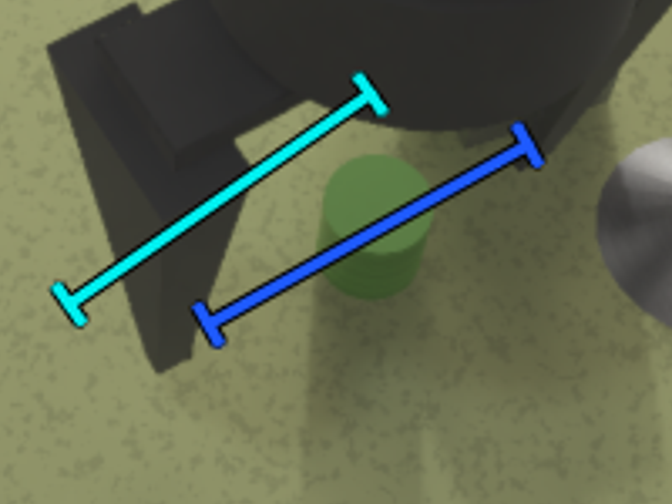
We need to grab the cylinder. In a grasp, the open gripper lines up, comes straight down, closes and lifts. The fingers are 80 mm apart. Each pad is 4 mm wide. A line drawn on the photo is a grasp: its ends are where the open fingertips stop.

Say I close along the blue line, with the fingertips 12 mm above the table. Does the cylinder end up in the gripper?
Yes.
